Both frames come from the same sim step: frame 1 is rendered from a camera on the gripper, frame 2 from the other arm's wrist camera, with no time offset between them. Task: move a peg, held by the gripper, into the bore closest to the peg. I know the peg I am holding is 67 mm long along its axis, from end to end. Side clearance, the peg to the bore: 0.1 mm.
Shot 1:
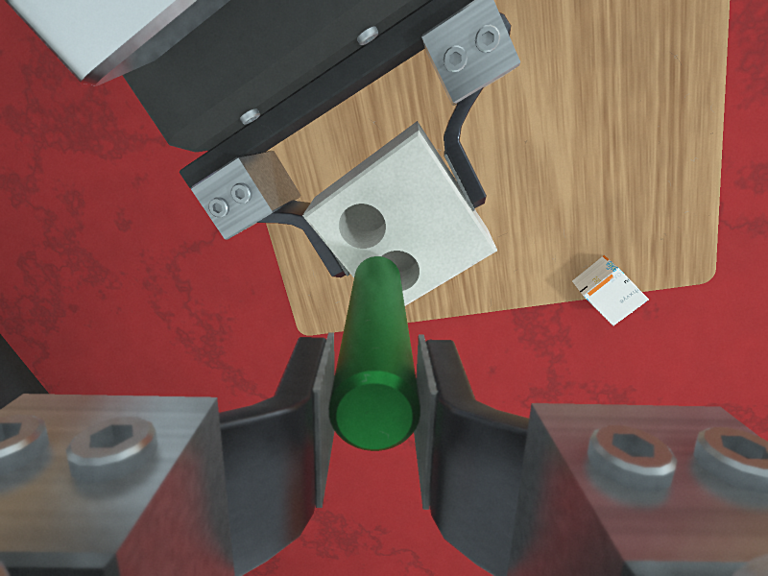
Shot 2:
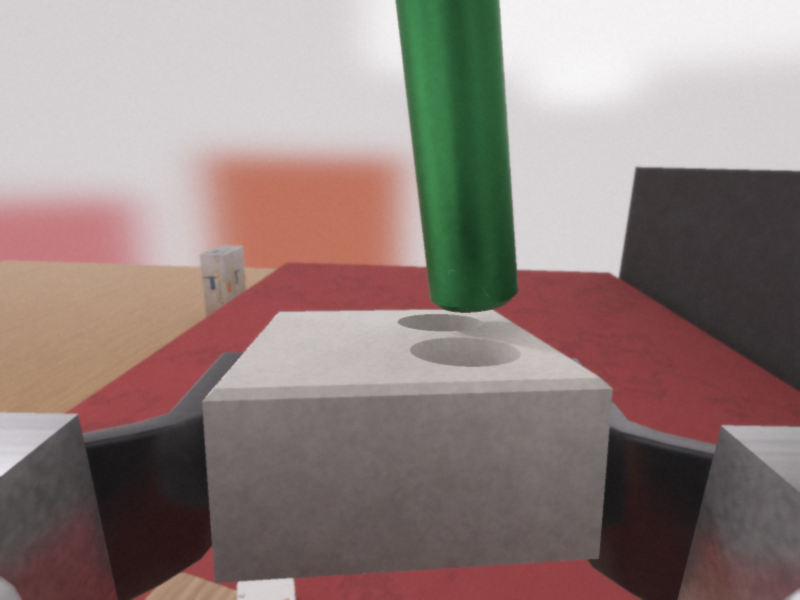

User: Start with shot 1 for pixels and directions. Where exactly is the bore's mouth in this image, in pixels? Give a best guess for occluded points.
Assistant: (397, 271)
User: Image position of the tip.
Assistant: (377, 277)
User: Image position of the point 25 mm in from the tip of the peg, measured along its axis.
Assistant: (376, 308)
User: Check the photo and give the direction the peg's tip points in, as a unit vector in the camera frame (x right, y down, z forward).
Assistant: [0.00, -0.30, 0.95]
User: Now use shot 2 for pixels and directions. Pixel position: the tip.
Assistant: (474, 301)
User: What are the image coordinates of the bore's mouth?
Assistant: (439, 321)
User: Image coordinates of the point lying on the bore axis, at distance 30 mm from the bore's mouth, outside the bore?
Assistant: (443, 112)
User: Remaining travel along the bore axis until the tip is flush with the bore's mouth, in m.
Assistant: 0.004 m
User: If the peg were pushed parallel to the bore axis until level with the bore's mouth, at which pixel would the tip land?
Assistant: (473, 325)
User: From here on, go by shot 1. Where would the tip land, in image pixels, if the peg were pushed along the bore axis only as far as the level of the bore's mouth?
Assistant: (378, 271)
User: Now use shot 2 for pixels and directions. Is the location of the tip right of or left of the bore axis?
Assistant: Right
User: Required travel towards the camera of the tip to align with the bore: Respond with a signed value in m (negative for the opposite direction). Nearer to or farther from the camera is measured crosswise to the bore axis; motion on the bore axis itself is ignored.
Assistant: -0.002
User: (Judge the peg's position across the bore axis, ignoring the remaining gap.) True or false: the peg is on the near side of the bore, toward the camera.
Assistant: True
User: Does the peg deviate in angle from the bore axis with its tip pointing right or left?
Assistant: Right
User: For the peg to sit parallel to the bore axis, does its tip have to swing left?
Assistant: Yes
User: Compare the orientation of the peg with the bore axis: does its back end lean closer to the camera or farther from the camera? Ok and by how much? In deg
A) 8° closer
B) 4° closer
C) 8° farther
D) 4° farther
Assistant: A
